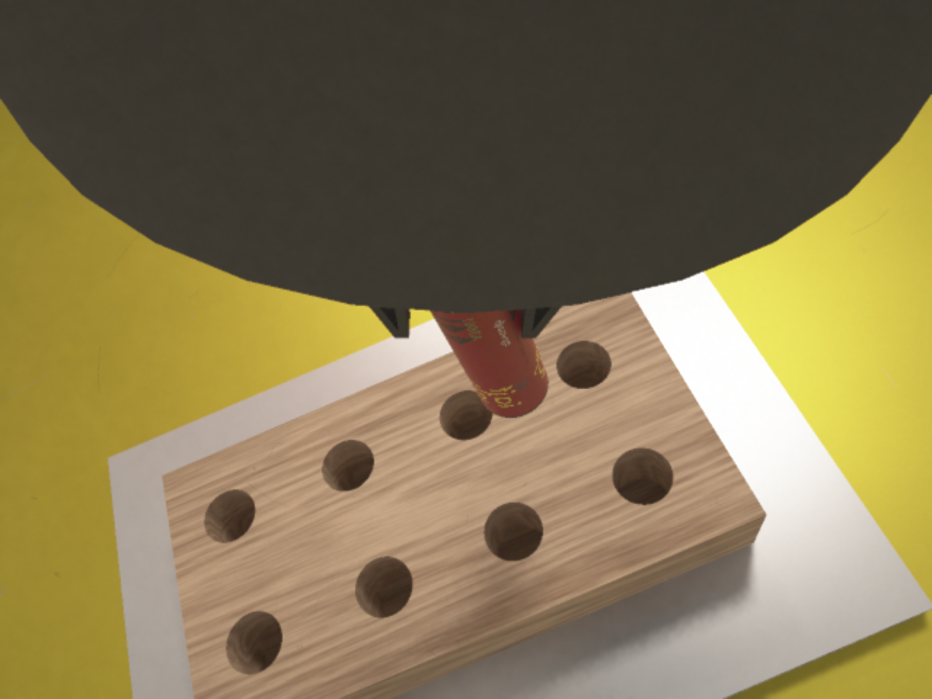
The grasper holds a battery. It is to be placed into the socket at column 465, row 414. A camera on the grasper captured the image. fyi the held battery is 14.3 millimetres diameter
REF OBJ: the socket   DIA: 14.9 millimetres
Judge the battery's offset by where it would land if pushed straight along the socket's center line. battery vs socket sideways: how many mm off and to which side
12.9 mm, right
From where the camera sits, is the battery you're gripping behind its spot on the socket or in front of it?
In front
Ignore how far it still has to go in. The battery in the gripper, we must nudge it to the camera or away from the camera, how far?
Away from the camera, 22.5 mm.
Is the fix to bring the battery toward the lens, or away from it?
Away from the lens, 22.5 mm.
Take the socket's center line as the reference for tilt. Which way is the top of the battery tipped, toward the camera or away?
away
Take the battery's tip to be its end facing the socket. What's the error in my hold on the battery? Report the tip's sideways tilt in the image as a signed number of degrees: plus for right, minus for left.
3°
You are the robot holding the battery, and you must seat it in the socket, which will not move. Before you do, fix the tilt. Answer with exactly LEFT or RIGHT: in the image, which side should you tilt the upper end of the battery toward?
RIGHT
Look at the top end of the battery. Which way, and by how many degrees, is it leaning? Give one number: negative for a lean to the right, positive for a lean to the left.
+3°
